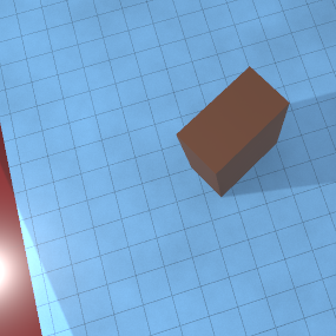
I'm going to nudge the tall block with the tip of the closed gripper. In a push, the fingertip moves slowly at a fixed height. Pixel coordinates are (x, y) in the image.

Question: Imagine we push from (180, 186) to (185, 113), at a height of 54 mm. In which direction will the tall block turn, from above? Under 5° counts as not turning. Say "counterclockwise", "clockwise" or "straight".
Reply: clockwise
